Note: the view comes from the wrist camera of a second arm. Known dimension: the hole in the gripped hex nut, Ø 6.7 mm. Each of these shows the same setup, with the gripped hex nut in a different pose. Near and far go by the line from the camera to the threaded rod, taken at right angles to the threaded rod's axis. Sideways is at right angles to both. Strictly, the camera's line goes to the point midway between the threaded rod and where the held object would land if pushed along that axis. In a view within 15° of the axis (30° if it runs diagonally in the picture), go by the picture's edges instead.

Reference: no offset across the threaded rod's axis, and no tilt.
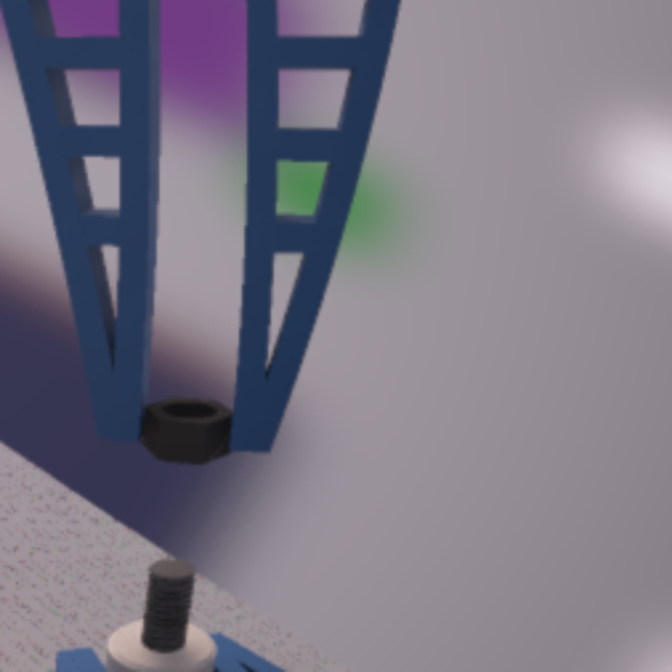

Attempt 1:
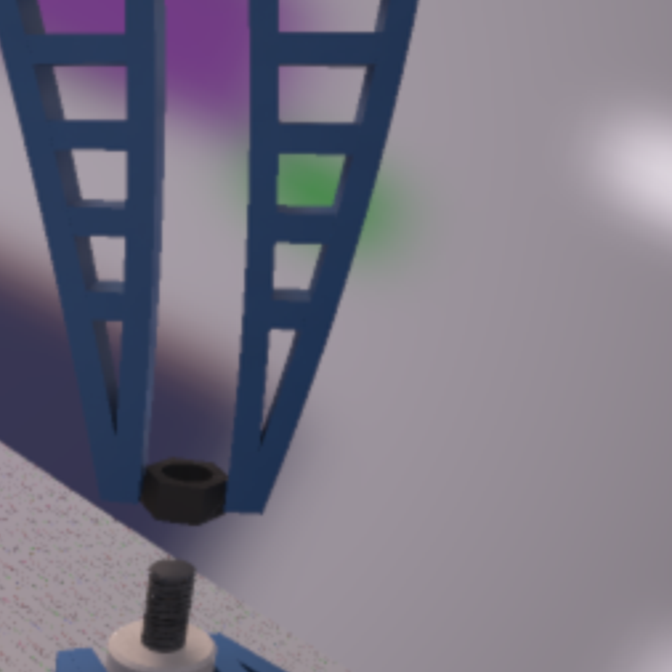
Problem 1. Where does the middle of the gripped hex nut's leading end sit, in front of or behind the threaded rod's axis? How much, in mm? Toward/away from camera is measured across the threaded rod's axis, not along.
4.0 mm behind
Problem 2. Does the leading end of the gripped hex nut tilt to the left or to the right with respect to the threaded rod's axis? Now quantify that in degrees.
2 degrees left

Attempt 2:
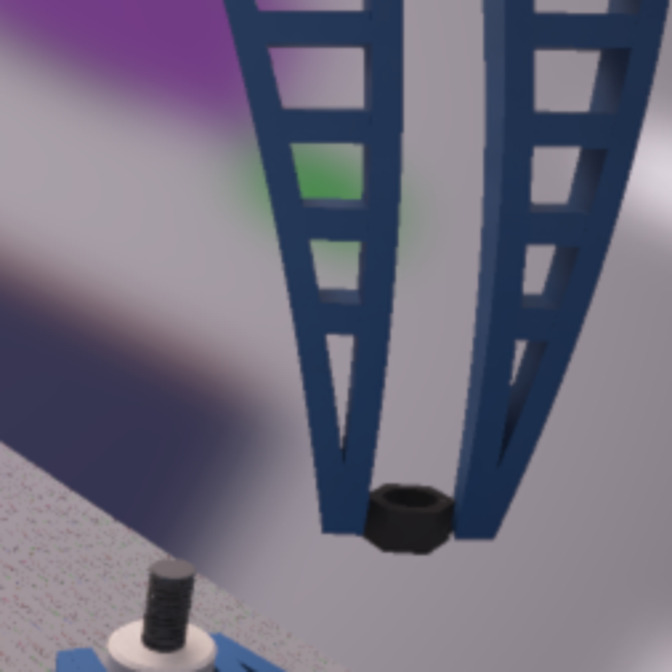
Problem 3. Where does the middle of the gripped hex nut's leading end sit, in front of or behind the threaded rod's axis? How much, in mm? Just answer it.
3.1 mm in front
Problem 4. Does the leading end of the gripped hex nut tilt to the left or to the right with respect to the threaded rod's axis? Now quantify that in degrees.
0 degrees
